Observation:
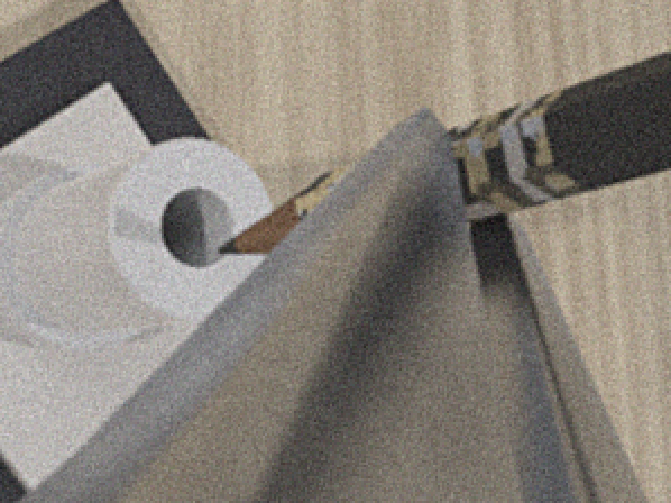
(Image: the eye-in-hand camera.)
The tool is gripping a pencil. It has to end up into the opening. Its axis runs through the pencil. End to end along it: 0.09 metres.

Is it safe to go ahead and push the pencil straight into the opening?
No. Tilt the pencil's back end 3° toward the bottom of the picture and 5° nearer to the camera, pivoting on its leading end. Shift the pencil 3 mm toward the top of the picture and 1 mm nearer to the camera. Then guide it straight in.
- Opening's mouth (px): [197, 227]
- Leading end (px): [220, 250]
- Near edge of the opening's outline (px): [161, 235]
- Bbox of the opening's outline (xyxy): [160, 187, 233, 268]
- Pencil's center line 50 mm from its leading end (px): [546, 148]
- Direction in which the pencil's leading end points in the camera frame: [-0.68, 0.26, 0.68]
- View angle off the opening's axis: 28°
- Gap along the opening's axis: 2 mm
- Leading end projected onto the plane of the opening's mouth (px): [212, 252]
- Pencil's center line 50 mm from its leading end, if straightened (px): [517, 184]
